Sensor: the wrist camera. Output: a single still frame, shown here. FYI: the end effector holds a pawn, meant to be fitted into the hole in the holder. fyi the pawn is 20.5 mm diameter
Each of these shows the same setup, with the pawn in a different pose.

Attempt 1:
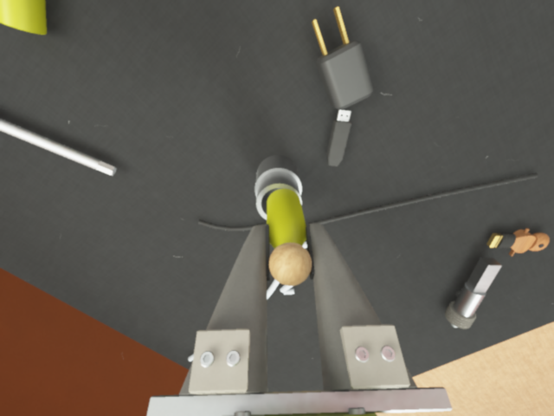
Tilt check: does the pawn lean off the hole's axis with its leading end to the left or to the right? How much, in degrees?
1 degree left

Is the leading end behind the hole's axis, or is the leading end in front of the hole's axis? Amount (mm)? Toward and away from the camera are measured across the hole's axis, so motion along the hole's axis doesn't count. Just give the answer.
0.7 mm in front

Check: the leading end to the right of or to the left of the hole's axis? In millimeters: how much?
2.9 mm right
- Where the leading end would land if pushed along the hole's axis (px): (283, 202)

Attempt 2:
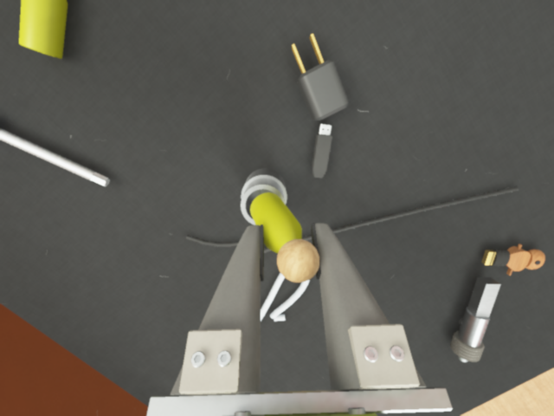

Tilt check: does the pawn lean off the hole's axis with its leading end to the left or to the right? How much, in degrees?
17 degrees left

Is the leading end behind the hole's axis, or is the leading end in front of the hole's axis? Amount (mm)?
0.6 mm in front

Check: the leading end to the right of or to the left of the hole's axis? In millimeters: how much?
2.4 mm right
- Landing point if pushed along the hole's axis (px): (266, 205)

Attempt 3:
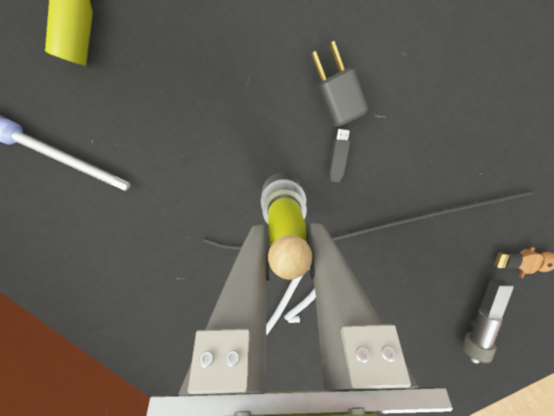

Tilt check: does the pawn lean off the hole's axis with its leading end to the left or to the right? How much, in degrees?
0 degrees

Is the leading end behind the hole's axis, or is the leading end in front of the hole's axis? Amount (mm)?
0.0 mm

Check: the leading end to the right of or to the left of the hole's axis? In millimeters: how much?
0.0 mm
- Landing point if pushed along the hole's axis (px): (284, 210)

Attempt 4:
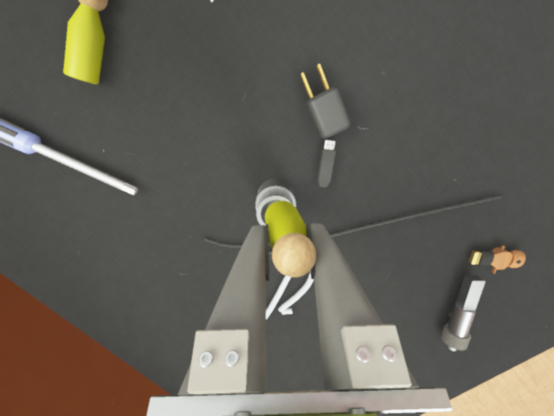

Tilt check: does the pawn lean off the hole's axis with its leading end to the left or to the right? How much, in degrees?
4 degrees left

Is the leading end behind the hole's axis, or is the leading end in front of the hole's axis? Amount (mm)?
8.1 mm in front

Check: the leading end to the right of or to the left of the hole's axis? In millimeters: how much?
3.7 mm right
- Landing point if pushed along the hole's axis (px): (280, 203)
